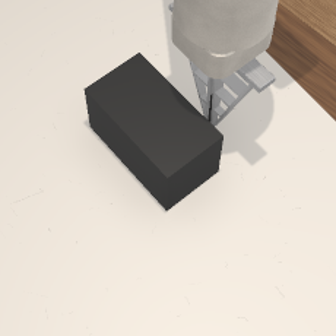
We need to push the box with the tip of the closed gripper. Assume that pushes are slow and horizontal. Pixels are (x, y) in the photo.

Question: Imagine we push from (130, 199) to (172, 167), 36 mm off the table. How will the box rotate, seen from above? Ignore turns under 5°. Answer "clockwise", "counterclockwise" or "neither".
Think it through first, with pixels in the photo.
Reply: In the photo, it goes mostly right.
The center of mass is at (152, 131). Projected to the push's height, it's at (152, 124).
The push's line passes below the center of mass.
Pushing right, below the center of mass, turns it counterclockwise.
Answer: counterclockwise
